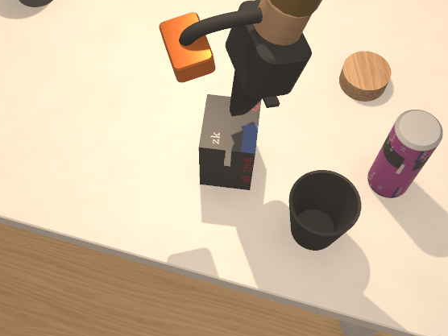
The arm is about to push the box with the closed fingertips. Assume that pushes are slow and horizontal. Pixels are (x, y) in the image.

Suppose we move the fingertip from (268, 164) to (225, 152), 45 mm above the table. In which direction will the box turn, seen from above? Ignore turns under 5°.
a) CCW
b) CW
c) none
b
